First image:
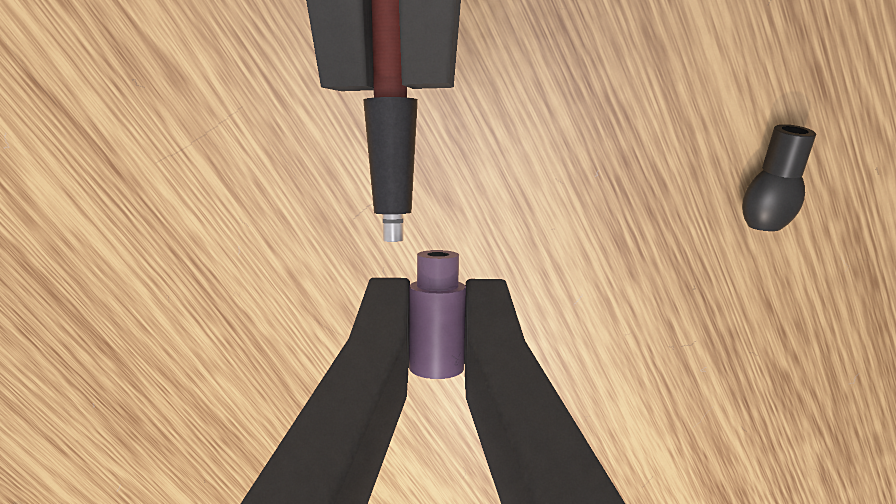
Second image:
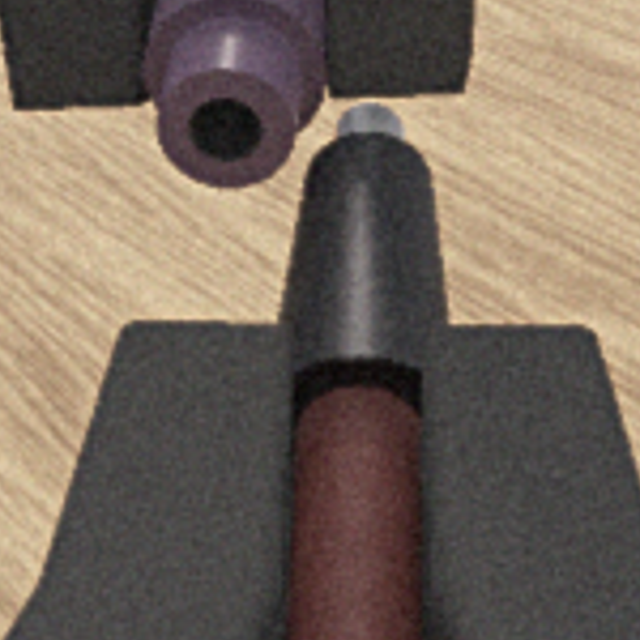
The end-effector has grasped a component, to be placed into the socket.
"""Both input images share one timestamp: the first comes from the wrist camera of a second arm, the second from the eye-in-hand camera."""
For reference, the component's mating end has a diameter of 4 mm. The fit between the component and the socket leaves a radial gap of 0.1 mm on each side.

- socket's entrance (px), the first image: [438, 254]
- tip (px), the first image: [393, 240]
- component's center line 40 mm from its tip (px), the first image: [389, 26]
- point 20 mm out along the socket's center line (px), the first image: [439, 152]
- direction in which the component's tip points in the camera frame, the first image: [0.01, 0.99, 0.15]
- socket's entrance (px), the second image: [225, 130]
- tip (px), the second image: [370, 129]
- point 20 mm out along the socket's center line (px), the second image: [191, 326]
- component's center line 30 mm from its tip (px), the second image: [358, 479]
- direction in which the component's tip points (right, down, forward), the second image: [0.03, -0.56, 0.83]
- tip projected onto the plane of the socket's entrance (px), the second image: [372, 104]
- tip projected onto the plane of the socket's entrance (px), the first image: [393, 255]
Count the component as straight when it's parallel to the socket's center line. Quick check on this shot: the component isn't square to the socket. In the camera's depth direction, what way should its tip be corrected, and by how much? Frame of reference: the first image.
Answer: Away from the camera, 3.3°
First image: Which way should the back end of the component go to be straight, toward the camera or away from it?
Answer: Toward the camera, by 3.3°.
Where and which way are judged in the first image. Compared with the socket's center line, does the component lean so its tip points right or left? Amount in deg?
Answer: right, 1.2°
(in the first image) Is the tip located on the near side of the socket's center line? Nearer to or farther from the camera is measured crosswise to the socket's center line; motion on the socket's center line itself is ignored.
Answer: yes
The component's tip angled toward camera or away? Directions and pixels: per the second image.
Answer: toward
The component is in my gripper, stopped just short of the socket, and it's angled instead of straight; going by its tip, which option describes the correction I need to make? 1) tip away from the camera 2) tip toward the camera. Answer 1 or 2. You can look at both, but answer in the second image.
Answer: 1
